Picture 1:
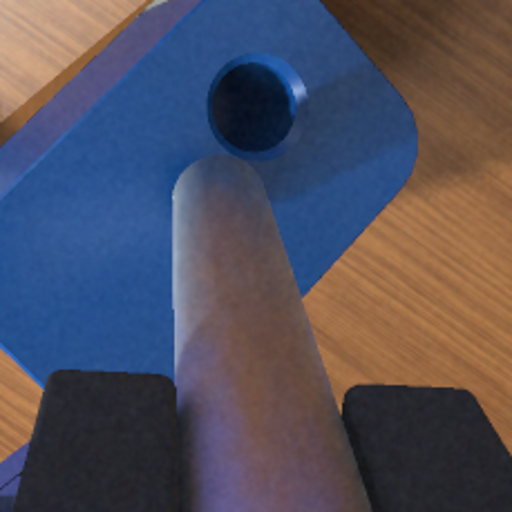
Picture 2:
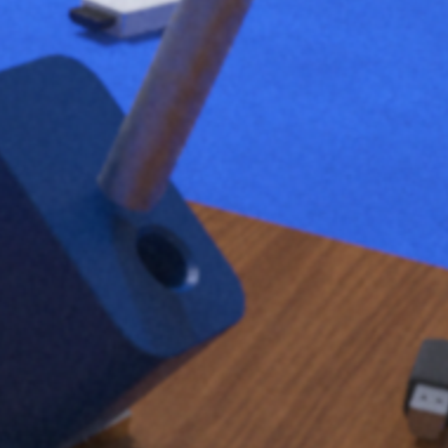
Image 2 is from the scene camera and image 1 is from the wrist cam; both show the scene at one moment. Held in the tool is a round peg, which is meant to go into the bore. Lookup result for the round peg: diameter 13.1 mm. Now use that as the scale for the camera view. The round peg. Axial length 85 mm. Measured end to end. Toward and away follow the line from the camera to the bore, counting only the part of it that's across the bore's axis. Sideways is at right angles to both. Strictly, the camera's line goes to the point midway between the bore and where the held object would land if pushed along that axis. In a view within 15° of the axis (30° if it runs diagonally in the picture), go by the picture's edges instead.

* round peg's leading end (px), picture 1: (219, 200)
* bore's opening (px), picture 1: (258, 107)
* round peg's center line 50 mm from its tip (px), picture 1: (249, 379)
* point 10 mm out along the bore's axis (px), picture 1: (286, 105)
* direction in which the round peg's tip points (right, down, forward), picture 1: [0.03, -0.22, 0.98]
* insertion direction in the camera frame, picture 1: [-0.27, 0.02, 0.96]
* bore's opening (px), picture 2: (166, 257)
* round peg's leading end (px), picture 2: (127, 191)
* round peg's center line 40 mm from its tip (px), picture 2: (205, 24)
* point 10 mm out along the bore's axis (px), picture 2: (197, 231)
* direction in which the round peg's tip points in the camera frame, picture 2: [-0.36, 0.79, 0.50]
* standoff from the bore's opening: 4.4 mm
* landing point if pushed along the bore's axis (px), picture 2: (114, 203)
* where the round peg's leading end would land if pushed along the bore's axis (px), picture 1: (208, 197)
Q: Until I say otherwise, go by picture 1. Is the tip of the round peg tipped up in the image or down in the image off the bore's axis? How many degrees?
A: up, 15°
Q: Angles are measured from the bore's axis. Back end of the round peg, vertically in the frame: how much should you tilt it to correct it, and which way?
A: 15°, up
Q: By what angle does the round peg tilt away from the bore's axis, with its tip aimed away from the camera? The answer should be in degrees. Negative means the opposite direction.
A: 16
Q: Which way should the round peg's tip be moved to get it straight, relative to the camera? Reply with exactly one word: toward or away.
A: toward
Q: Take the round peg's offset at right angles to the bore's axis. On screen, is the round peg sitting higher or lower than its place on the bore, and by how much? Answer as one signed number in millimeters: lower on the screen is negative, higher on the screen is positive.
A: -13.7 mm
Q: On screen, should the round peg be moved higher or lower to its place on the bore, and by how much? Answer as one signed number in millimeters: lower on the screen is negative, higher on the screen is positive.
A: +13.7 mm
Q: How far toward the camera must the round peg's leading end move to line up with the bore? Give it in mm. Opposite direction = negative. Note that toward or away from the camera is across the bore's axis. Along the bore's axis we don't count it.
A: -6.6
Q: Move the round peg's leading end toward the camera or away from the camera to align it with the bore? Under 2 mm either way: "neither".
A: away
